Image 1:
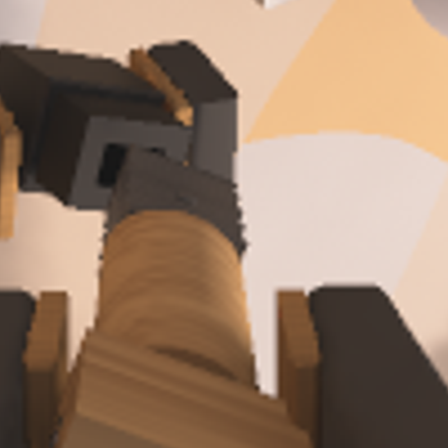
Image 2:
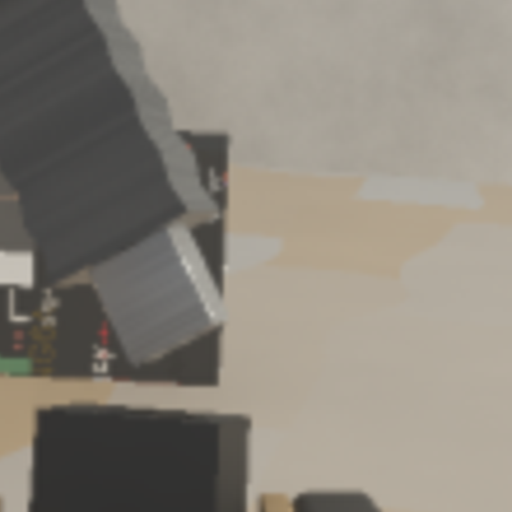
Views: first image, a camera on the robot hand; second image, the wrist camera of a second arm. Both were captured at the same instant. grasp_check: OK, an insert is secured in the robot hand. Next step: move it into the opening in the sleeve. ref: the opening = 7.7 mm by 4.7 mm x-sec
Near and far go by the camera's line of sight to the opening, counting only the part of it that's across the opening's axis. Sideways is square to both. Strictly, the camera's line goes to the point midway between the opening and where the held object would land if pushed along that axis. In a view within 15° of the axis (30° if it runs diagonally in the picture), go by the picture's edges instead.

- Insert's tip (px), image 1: (171, 177)
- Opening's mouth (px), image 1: (131, 167)
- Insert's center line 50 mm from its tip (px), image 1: (173, 357)
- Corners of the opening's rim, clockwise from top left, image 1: (106, 143), (165, 150), (155, 191), (95, 185)
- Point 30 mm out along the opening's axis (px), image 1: (278, 276)
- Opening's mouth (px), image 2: (145, 412)
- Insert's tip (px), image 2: (181, 342)
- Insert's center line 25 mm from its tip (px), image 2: (42, 44)
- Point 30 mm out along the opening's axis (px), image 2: (169, 3)
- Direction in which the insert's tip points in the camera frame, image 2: [0.42, 0.86, -0.30]
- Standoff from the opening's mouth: 5.0 mm
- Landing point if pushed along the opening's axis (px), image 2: (178, 413)
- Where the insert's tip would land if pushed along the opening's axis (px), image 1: (149, 162)
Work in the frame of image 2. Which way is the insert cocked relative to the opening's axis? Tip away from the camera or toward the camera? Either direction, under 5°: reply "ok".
Toward
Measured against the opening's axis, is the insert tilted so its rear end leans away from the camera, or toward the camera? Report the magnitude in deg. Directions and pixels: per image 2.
Away, 7°
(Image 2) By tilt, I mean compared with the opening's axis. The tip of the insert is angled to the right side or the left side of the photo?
It is angled to the right side.
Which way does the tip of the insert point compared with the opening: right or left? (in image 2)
Right
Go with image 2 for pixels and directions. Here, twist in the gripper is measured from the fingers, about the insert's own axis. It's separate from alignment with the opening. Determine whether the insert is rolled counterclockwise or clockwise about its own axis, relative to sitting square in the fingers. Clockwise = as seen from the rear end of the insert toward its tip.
Clockwise
